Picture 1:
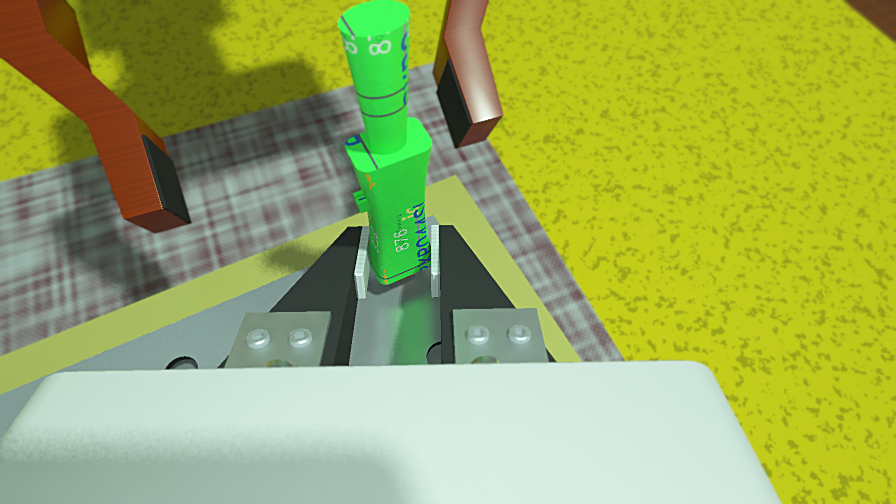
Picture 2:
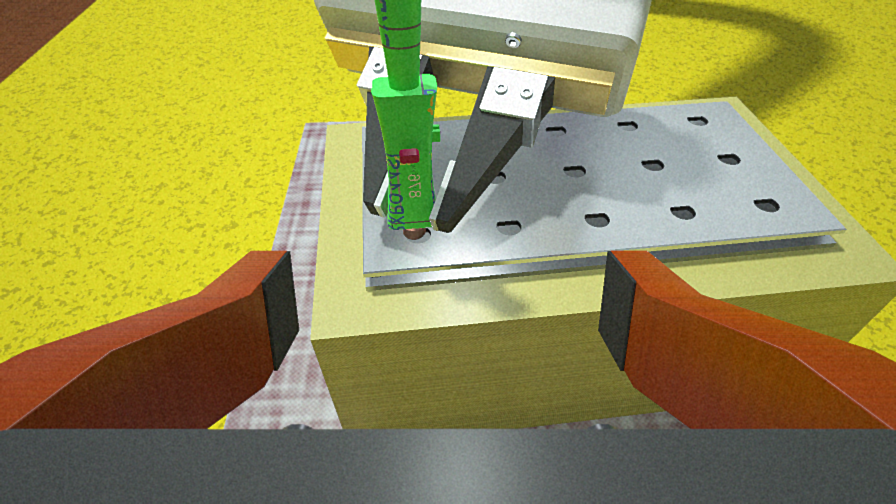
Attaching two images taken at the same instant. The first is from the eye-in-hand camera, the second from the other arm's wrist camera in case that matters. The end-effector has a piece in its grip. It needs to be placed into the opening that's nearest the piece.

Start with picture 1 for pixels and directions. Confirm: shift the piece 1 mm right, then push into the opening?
No. That move goes the wrong way. Shift the piece 1 mm left. Then push it straight in.
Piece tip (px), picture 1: (403, 272)
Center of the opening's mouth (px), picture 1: (399, 276)
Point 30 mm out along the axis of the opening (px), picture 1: (391, 212)
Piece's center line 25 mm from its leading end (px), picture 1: (397, 220)
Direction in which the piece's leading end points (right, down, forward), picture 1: [-0.01, 0.53, 0.85]
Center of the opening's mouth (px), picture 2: (418, 234)
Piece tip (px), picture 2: (414, 232)
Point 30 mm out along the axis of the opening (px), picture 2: (413, 159)
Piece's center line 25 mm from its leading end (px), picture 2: (410, 170)
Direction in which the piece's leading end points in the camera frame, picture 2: [0.00, 0.68, 0.73]
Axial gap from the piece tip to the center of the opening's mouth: 1 mm
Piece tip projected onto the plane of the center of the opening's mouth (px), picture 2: (414, 234)
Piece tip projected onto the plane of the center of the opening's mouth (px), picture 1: (403, 274)
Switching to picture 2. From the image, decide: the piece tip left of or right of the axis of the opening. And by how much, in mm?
1 mm left
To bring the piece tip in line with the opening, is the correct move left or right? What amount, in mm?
1 mm right
